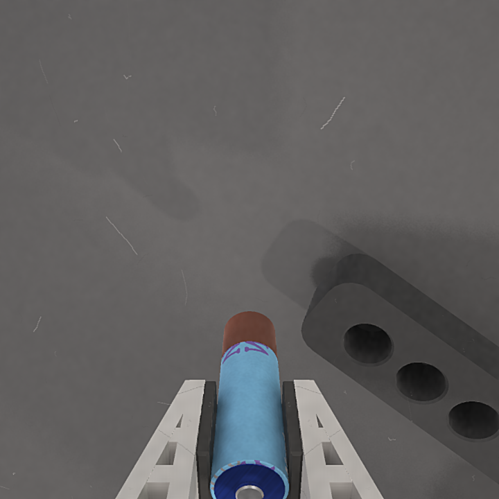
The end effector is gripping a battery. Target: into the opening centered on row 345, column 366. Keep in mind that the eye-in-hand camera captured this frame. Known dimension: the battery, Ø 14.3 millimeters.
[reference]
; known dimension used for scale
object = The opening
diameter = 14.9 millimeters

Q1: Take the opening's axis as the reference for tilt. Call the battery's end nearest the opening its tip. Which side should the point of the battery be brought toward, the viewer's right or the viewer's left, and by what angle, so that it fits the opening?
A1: The viewer's right, 17°
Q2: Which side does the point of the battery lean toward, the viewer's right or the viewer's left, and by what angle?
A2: The viewer's left, 17°
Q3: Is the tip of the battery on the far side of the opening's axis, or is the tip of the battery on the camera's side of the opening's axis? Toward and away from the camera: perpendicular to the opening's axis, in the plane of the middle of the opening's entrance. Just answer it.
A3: camera's side
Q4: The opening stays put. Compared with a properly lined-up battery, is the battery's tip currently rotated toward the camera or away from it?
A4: The tip is rotated 4° away from the camera.
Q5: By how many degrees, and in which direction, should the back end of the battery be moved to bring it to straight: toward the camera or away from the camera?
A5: 4°, away from the camera
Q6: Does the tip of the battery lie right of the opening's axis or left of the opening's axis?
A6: left
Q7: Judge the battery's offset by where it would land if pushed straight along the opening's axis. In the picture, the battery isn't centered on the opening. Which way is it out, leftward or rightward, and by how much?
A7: Leftward, 33.4 mm
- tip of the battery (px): (249,332)
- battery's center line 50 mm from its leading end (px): (249,490)
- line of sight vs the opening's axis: 35 degrees
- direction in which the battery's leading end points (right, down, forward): [0.00, -0.40, 0.91]
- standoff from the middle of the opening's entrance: 21.8 mm
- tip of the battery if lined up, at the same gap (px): (360,391)
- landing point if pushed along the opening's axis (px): (270,295)
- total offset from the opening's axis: 33.9 mm
